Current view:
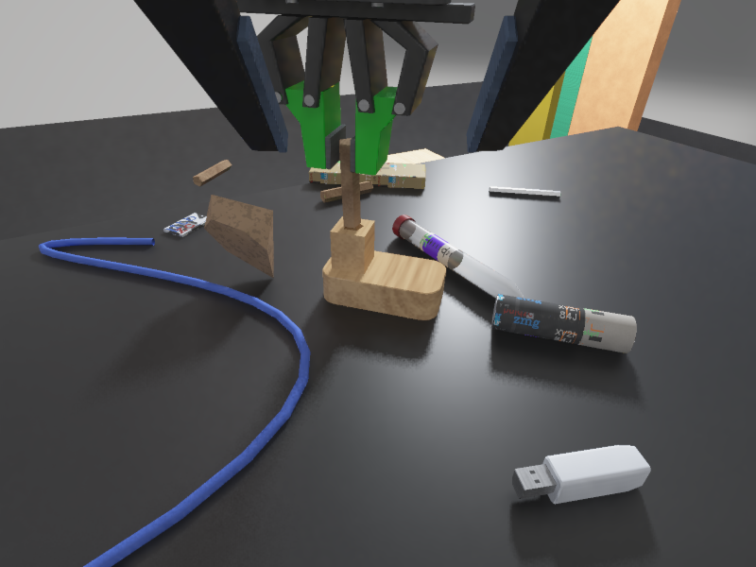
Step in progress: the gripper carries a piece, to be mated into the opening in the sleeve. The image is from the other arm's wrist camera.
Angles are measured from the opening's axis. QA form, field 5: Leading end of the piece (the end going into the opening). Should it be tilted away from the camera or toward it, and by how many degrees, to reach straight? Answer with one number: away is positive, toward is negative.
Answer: -6°
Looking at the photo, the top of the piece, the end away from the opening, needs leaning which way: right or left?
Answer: right
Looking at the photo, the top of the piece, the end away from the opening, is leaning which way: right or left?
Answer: left
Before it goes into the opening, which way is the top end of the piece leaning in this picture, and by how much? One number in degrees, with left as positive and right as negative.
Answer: 2°
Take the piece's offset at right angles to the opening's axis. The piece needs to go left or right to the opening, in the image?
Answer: Right
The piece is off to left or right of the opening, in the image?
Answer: Left
